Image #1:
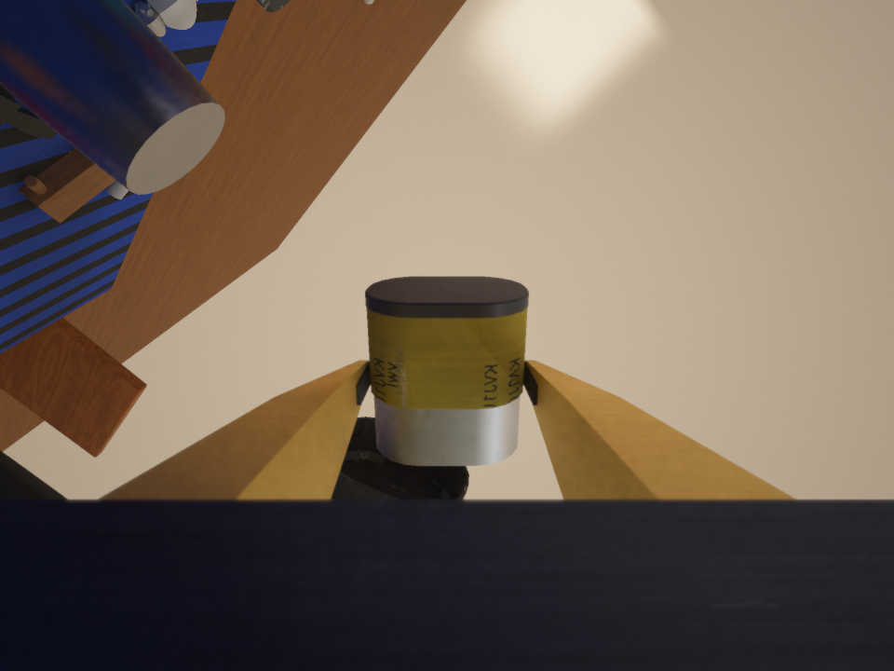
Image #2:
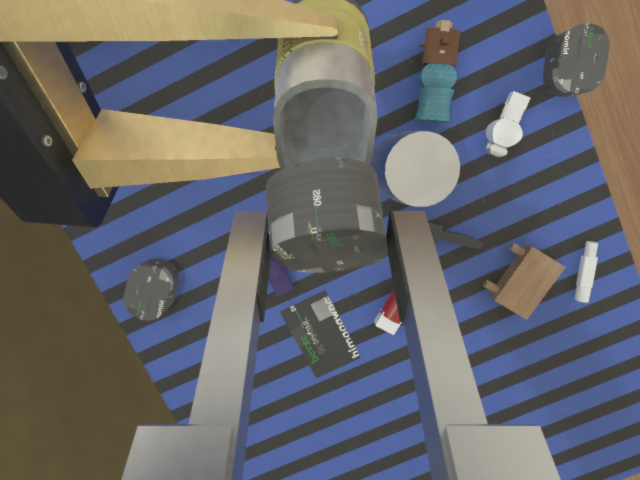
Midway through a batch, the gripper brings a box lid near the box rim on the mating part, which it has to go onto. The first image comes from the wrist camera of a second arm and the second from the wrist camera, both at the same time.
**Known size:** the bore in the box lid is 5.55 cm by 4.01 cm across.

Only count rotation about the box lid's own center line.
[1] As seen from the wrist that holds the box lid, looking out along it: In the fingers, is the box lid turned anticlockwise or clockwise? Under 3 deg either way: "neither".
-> Anticlockwise
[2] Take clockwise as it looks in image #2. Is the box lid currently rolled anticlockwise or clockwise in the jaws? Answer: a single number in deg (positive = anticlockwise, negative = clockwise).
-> 11
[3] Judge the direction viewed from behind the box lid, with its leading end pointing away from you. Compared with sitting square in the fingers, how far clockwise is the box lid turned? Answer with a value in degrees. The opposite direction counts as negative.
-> -11
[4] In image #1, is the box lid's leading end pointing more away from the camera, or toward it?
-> Toward
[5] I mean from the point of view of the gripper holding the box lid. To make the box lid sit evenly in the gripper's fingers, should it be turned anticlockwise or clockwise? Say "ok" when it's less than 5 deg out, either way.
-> Clockwise
